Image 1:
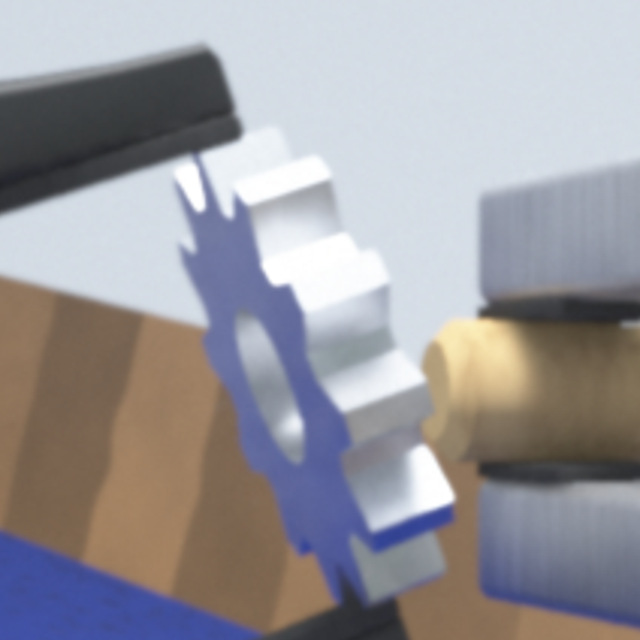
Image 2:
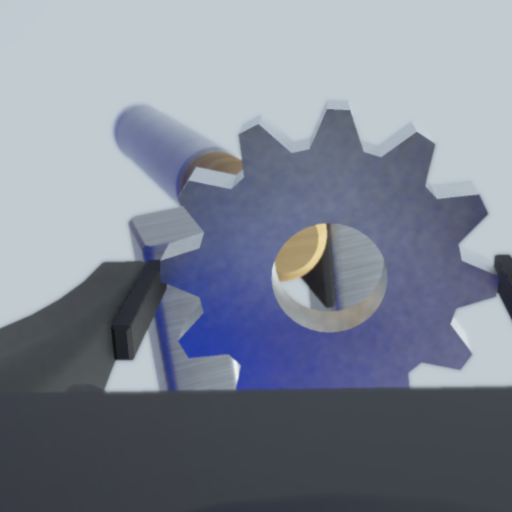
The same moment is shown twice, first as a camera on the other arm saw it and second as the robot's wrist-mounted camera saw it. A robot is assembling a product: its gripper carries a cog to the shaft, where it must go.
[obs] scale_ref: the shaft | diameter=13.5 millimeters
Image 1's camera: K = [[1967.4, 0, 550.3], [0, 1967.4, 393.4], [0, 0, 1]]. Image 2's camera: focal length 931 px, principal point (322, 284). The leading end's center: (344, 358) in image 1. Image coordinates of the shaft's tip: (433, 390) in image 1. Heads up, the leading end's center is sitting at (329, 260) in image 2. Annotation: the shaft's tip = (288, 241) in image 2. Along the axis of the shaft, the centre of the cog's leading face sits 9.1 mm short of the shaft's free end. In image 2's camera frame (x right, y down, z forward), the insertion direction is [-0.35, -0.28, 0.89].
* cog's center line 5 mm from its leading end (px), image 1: (294, 376)
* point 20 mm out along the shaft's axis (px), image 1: (223, 387)
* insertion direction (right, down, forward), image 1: [0.93, 0.01, 0.37]
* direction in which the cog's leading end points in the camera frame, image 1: [0.87, -0.34, 0.35]
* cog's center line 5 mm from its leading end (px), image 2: (329, 272)
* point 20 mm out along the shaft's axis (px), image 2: (338, 278)
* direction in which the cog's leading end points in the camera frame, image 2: [0.00, -0.34, 0.94]
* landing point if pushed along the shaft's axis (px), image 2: (307, 244)
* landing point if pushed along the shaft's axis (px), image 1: (438, 360)
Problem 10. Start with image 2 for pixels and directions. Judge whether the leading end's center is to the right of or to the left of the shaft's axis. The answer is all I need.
right
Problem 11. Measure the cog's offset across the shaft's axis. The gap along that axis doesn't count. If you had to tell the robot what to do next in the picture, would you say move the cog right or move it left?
I'd say move it left.
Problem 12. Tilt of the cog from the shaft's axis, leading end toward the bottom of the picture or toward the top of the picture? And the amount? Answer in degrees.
3 degrees up
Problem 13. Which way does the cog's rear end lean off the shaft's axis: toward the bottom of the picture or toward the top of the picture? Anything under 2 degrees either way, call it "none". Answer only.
down
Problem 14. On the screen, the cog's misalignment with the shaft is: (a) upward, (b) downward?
(b) downward
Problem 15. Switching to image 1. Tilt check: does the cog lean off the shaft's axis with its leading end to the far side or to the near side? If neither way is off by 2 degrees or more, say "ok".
ok
